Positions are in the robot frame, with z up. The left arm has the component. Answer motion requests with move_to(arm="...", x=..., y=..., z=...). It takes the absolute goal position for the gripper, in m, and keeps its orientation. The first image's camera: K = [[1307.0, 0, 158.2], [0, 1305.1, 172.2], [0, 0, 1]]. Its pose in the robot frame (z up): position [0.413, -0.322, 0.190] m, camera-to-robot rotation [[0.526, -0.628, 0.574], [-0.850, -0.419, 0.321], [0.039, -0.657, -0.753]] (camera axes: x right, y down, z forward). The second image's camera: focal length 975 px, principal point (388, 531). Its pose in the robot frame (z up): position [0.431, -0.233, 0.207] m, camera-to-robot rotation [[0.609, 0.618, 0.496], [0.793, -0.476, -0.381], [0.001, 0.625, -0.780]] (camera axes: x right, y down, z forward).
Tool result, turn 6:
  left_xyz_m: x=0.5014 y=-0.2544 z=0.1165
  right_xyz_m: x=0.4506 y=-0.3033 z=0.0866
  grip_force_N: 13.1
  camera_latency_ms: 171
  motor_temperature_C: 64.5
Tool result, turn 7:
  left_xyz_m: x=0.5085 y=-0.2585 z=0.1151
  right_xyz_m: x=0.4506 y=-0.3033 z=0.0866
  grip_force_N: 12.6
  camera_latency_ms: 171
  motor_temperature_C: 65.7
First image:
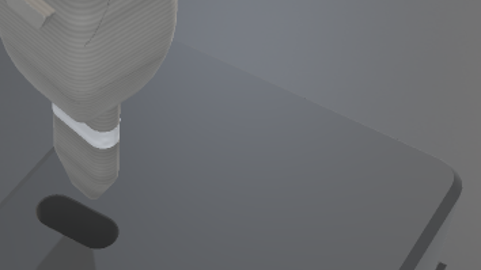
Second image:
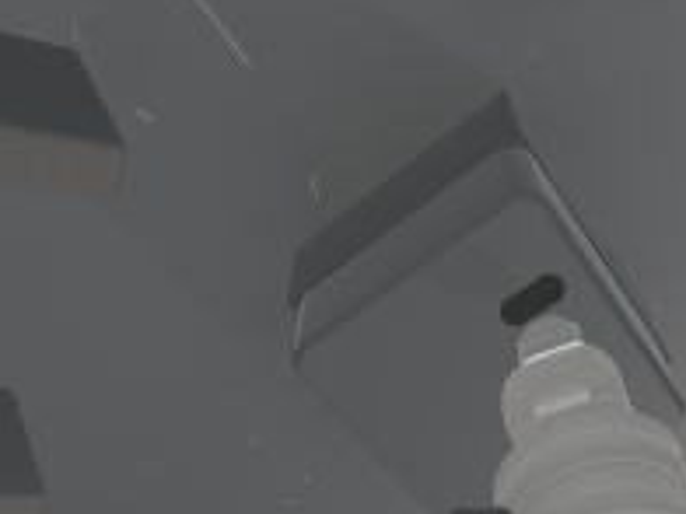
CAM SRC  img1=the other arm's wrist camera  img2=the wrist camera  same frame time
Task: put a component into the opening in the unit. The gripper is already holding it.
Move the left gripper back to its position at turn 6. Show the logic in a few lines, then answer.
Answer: Now at x=0.5085 y=-0.2585 z=0.1151
Move by x=-0.0071 y=0.0041 z=0.0014
x: 0.5085 - 0.0071 = 0.5014
y: -0.2585 + 0.0041 = -0.2544
z: 0.1151 + 0.0014 = 0.1165
So: move_to(arm="left", x=0.5014, y=-0.2544, z=0.1165)
